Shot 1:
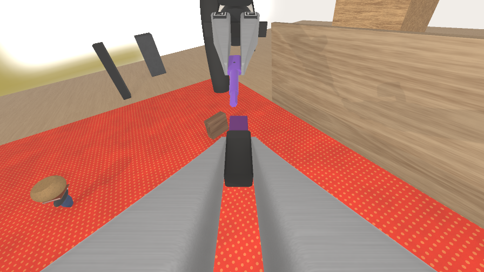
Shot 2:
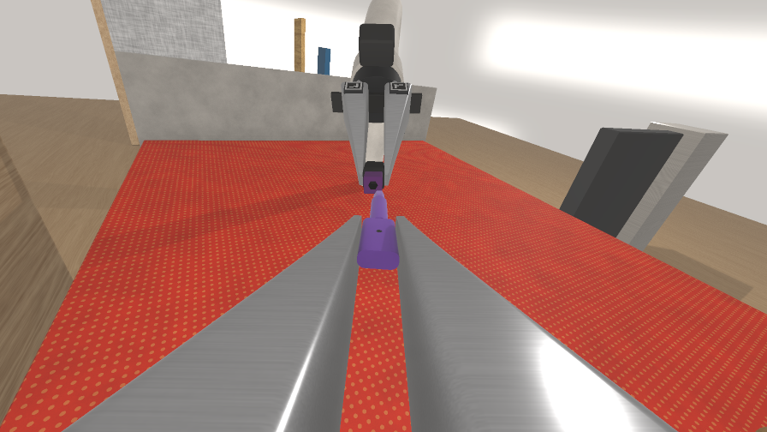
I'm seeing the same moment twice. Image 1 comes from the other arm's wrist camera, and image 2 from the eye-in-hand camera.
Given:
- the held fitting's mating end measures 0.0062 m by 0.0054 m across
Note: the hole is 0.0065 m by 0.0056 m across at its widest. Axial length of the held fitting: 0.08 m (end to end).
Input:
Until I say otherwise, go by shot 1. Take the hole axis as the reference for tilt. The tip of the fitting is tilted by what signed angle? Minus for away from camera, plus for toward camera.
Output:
-2°
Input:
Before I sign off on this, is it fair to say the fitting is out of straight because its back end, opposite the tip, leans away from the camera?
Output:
No
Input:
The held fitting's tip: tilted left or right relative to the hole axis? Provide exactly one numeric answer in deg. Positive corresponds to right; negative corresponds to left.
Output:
0
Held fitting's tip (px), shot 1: [233, 104]
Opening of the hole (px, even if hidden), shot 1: [238, 121]
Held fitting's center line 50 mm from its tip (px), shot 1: [234, 72]
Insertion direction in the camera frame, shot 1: [0.00, 0.73, -0.68]
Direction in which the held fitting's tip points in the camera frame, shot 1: [0.00, 0.75, -0.66]
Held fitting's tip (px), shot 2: [379, 194]
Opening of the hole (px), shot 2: [372, 185]
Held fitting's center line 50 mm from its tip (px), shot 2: [378, 225]
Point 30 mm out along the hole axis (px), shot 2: [371, 199]
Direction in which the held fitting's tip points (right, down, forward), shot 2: [0.01, -0.33, 0.94]
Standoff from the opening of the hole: 20 mm
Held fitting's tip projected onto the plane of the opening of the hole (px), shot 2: [379, 185]
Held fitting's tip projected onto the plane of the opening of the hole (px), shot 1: [232, 121]
